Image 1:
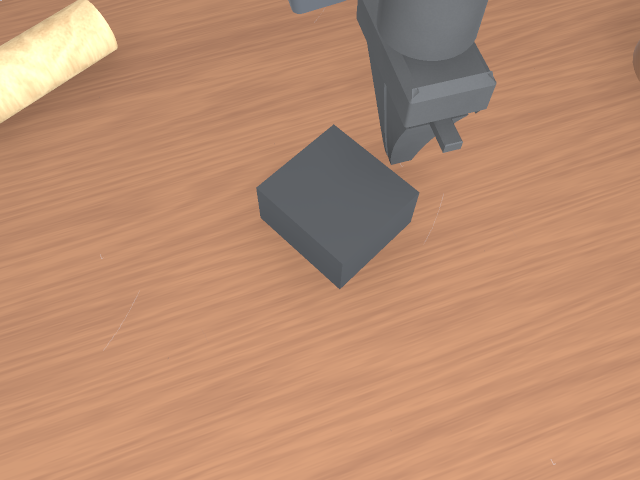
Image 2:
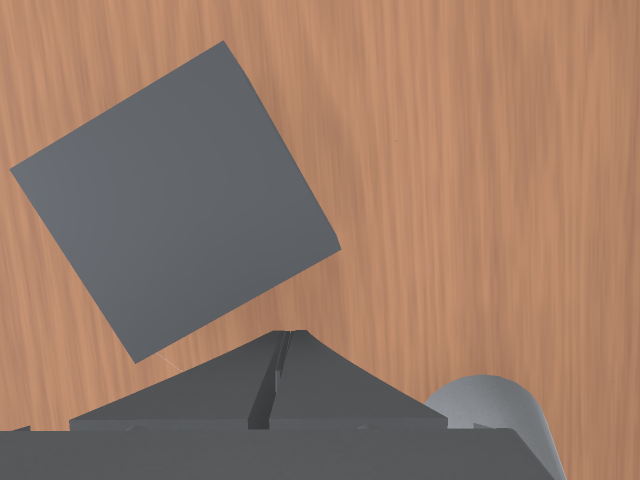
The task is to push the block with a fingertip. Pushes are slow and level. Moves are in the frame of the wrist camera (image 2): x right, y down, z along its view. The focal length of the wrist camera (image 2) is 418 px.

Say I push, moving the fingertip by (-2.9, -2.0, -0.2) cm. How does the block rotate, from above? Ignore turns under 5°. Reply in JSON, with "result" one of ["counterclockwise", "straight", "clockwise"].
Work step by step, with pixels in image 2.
The push goes from (290, 348) to (199, 288).
In image 2, it goes mostly left.
The center of mass is at (196, 206). Projected to the push's height, it's at (203, 205).
The push's line passes below the center of mass.
Pushing left, below the center of mass, turns it clockwise.
Answer: {"result": "clockwise"}

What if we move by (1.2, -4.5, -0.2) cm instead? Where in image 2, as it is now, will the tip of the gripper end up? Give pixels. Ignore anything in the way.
(327, 211)
